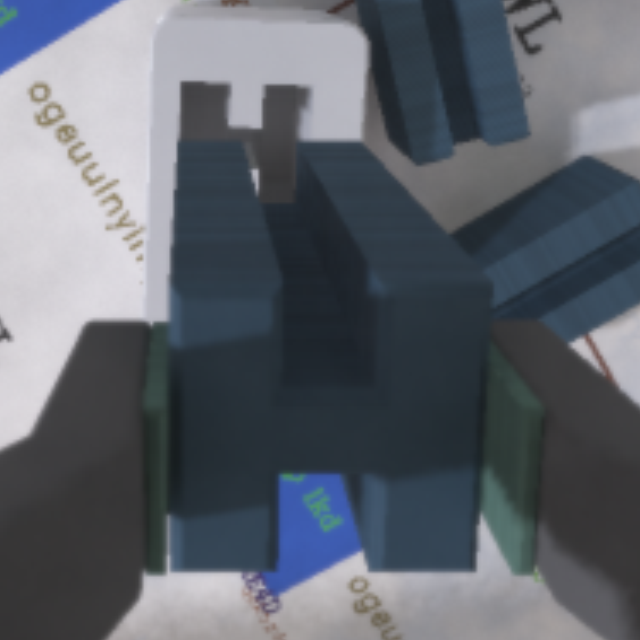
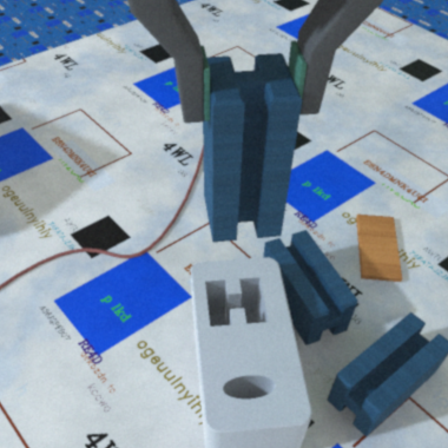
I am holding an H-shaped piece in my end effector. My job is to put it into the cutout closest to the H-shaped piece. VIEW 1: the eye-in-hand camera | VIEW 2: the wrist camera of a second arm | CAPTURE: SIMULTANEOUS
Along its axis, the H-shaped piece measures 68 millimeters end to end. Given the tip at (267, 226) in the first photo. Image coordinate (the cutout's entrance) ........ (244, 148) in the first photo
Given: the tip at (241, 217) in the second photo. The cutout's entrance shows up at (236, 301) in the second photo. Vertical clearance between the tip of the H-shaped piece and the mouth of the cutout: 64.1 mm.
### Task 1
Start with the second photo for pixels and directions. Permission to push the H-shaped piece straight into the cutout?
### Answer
No. Roll the H-shaped piece 2.1° clockwise, as seen from its back end. Then slide it straight in.
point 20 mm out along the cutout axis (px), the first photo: (249, 167)
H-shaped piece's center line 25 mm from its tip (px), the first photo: (282, 277)
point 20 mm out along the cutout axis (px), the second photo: (237, 278)
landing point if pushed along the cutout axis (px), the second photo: (236, 300)
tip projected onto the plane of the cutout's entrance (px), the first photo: (244, 148)
